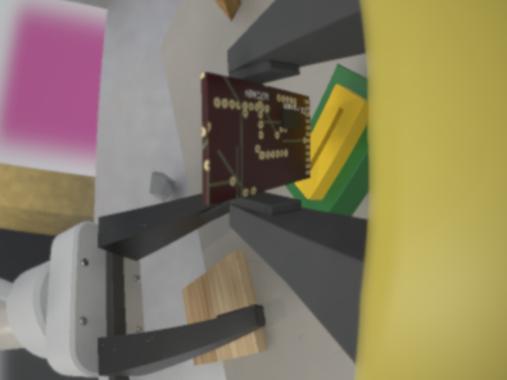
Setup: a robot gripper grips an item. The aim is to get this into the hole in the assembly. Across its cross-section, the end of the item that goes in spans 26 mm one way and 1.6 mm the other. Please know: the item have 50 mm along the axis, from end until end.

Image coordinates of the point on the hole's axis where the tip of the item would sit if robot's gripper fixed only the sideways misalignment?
[304, 138]

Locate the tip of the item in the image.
[308, 137]

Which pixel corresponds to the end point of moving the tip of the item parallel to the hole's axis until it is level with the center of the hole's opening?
[328, 141]

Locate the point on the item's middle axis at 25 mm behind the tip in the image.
[270, 137]

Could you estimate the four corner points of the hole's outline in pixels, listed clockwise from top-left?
[339, 106], [343, 110], [307, 175], [304, 172]

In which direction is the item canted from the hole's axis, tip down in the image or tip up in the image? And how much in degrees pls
5.3° up

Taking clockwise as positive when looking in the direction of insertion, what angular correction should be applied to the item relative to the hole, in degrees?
33.3°

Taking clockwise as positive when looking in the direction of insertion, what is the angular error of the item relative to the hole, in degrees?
-33.3°

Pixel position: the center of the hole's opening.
[324, 142]

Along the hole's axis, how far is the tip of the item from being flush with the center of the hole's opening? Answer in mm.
10.1 mm

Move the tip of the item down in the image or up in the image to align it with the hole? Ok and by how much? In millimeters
0.6 mm down

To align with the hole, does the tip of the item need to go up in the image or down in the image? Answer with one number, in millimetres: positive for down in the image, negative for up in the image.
0.6

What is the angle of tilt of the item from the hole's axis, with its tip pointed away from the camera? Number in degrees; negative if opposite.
21.9

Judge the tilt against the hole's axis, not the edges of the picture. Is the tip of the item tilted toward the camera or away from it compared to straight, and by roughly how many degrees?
Away from the camera, 21.9°

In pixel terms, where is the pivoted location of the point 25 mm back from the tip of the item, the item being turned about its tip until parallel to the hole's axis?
[246, 123]
